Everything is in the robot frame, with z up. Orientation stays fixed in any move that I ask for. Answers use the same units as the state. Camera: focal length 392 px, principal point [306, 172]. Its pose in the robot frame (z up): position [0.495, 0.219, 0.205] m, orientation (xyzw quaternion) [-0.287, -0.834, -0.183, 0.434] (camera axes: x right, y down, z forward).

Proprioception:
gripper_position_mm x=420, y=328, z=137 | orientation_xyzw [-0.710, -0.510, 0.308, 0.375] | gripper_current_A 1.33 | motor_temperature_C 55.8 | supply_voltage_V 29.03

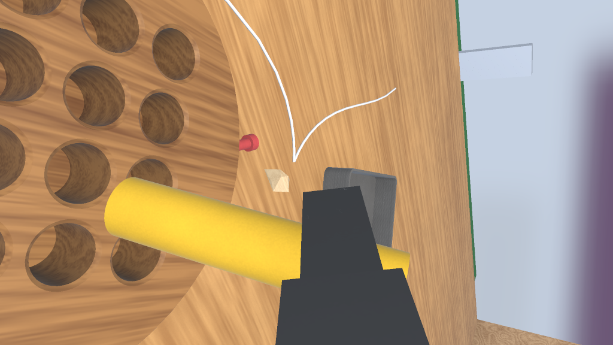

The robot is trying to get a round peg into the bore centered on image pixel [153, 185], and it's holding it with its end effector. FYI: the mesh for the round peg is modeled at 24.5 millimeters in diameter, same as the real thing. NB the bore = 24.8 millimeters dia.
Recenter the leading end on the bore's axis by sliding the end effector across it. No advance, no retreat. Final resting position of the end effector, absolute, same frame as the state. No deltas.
x=398, y=337, z=137
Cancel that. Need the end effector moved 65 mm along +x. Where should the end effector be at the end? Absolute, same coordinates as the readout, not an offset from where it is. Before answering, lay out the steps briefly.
Now at x=420, y=328, z=137
Move by x=65, y=0, z=0
x: 420 + 65 = 485
y: 328 + 0 = 328
z: 137 + 0 = 137
=> x=485, y=328, z=137
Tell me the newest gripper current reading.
1.33 A
